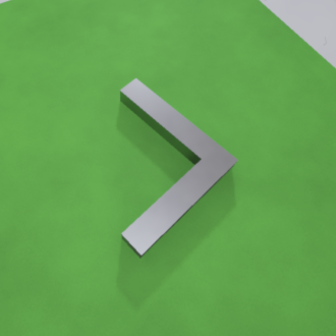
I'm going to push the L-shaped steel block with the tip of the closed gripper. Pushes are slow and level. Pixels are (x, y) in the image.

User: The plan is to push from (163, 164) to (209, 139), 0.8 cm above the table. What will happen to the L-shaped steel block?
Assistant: It slides along with almost no turn.
